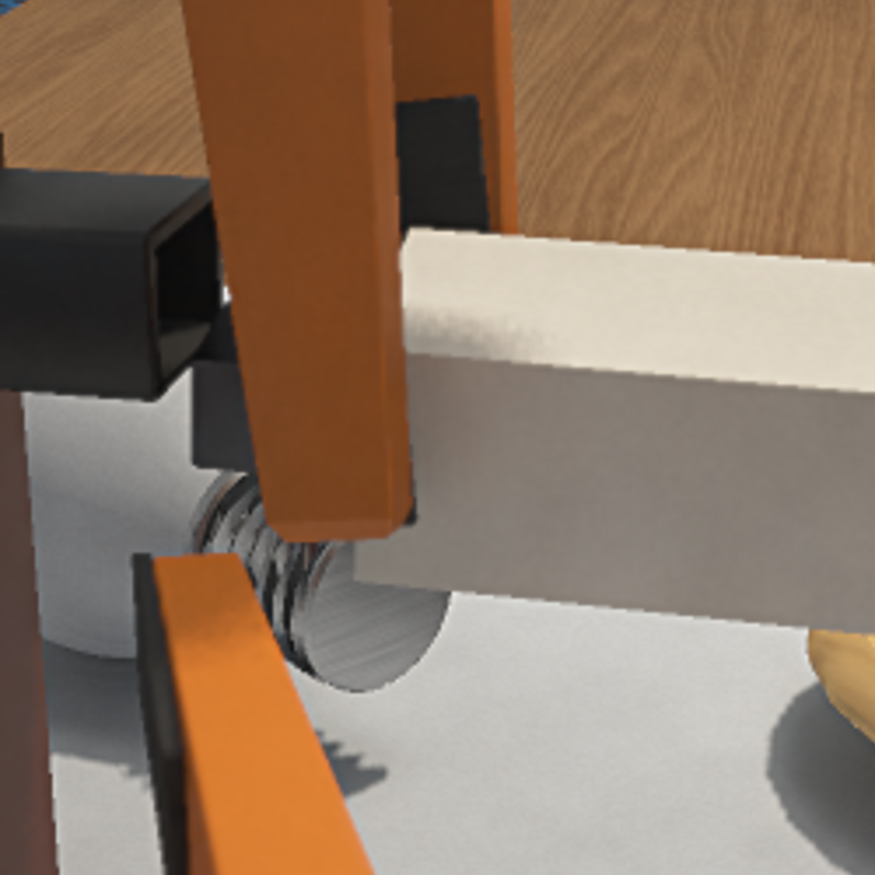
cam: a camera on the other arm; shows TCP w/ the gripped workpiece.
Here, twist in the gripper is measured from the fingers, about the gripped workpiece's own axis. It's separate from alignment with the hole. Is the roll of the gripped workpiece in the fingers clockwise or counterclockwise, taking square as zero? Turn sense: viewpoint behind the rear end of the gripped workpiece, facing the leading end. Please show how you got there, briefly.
Across its leading end, its midline runs from [207, 330] to [208, 430]
Square in the fingers, that would run from [210, 327] to [205, 434]
So it's rolled about 15° counterclockwise
Answer: counterclockwise
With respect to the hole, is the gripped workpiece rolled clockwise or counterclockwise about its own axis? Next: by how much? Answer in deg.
3 degrees counterclockwise
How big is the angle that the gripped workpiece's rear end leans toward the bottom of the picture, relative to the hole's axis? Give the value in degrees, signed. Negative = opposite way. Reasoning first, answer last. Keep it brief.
Leading end at [207, 381]
50 mm back along its center line: [789, 433]
If it were straight, that would be at [789, 425]
The difference has a component of 9.8 px toward the bottom of the picture
At about 12.11 px/mm, that's 9.8 / 12.11 = 0.8 mm
Its rear end leans asin(0.8 / 50) = 1° that way, so its leading end points toward the top of the picture
Answer: 1
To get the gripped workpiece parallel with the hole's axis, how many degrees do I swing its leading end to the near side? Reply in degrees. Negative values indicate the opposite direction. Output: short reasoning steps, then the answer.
If it were straight, the gripped workpiece would be seen about 71° from end-on
It's seen about 78° from end-on
Its rear end leans 78 - 71 = 7° to the far side, so its leading end points to the near side
Answer: -7
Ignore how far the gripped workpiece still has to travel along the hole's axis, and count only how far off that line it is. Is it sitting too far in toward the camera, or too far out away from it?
Too far out away from it
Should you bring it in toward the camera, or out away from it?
In toward the camera
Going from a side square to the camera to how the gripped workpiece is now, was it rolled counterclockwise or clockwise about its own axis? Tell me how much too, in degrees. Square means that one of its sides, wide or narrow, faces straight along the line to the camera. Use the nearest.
24 degrees counterclockwise
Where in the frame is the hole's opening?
[189, 287]
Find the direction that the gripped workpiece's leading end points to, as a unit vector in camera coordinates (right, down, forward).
[-0.98, -0.08, 0.19]
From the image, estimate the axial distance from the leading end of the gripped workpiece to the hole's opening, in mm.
1.1
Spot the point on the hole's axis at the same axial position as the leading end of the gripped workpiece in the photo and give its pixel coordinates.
[201, 287]
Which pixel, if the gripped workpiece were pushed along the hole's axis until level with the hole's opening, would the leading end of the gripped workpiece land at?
[195, 380]
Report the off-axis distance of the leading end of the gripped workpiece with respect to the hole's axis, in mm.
8.8
